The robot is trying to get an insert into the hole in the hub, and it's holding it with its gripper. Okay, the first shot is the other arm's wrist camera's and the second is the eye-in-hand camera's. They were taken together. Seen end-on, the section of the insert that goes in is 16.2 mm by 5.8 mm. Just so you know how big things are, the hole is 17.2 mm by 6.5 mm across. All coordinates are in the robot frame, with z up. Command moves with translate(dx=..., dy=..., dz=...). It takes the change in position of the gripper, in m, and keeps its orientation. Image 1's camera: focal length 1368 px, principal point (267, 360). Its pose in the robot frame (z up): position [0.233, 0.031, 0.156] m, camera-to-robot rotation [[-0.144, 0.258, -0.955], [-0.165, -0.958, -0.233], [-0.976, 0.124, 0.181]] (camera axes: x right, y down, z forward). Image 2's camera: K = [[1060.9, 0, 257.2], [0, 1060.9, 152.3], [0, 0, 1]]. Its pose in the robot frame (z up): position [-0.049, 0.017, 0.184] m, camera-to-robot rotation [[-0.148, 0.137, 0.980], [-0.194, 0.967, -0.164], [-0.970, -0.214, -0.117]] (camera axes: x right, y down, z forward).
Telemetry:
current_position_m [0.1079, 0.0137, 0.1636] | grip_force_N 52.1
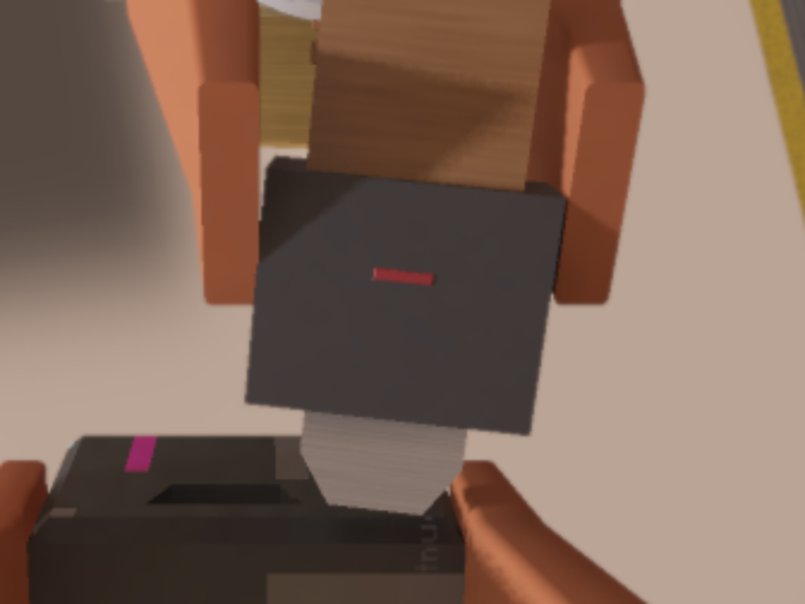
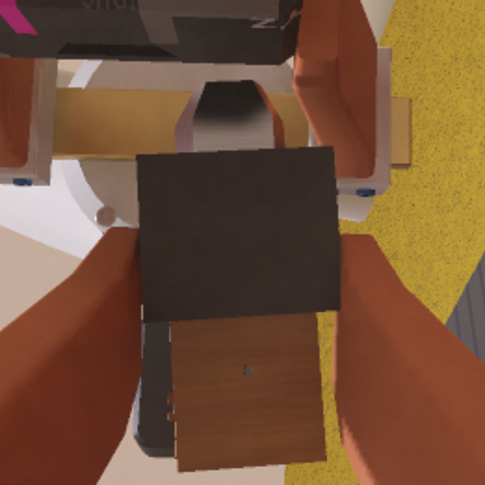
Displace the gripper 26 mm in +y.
translate(dx=0.0000, dy=0.0260, dz=0.0000)

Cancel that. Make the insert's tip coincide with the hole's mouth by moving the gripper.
translate(dx=-0.0065, dy=0.0005, dz=0.0169)
